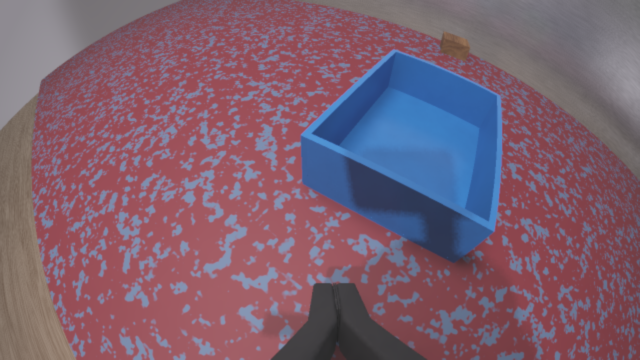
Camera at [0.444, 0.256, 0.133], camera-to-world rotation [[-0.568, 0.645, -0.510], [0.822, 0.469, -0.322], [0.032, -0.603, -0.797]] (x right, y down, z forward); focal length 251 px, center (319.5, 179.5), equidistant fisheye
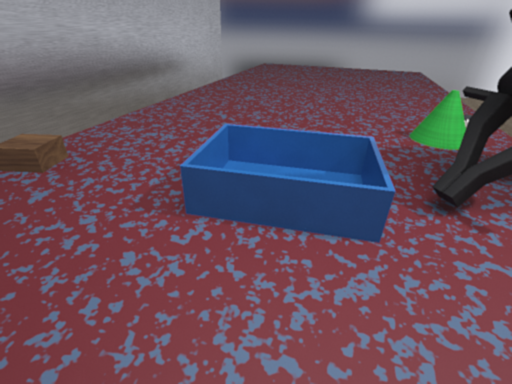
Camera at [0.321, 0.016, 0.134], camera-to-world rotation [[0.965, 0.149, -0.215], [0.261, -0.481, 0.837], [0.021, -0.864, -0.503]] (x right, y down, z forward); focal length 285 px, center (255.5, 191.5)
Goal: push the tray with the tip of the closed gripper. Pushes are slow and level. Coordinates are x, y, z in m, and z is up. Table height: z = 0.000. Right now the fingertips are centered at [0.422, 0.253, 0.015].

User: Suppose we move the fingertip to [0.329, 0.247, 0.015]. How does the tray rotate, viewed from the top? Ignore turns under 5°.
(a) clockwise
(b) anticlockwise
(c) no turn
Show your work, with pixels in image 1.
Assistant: The push goes from [333, 299] to [404, 167].
In image 1, it goes mostly up.
The center of mass is at [420, 136].
The push's line passes through the center of mass.
Pushing up, through the center of mass, slides it with almost no turn.
Answer: c
